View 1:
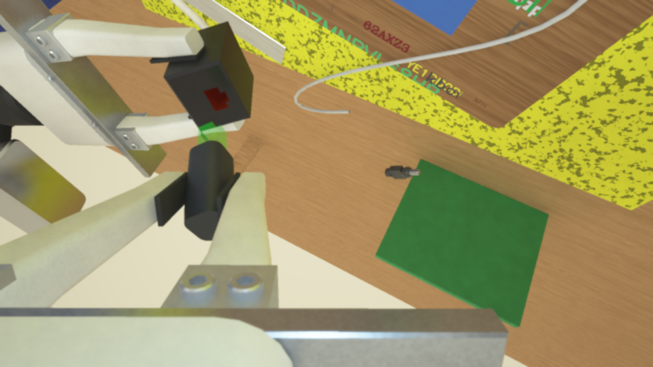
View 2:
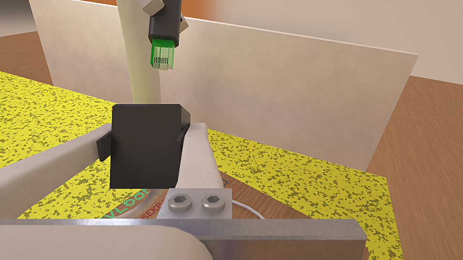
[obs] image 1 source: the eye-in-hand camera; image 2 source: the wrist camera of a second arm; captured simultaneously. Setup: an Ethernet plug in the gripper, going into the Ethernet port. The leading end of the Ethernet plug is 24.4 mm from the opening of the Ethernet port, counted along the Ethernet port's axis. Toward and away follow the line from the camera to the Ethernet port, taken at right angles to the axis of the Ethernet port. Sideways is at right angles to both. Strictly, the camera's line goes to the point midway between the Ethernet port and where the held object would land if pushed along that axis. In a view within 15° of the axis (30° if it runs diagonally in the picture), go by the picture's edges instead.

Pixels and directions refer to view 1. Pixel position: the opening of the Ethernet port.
[216, 99]
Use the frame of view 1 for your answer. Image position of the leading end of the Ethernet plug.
[212, 133]
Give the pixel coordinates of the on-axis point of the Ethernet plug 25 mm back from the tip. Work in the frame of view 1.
[211, 173]
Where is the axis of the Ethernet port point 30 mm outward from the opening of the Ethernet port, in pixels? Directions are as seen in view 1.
[208, 139]
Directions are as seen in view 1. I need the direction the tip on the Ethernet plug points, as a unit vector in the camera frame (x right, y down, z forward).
[-0.19, -0.73, 0.66]
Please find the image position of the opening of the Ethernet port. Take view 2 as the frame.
[158, 108]
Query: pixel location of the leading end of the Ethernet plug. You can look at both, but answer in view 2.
[161, 66]
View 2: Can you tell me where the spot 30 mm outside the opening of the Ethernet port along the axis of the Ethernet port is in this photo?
[159, 56]
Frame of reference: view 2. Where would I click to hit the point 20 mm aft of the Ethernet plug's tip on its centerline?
[164, 34]
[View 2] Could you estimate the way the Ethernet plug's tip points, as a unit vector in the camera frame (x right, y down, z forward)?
[-0.03, 0.99, -0.16]
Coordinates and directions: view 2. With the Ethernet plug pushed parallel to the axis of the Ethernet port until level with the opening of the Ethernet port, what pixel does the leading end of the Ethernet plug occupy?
[161, 109]
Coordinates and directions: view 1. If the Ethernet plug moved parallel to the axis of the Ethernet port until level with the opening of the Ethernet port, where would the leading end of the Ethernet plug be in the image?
[218, 101]
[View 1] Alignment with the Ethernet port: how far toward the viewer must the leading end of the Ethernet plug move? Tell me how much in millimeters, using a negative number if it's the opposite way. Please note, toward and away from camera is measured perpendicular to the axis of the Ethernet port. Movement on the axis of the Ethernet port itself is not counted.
0.8
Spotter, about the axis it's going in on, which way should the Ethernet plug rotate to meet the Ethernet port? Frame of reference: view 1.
Clockwise
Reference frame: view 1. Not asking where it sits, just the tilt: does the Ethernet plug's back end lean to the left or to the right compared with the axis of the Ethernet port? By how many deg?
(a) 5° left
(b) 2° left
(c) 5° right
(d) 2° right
c
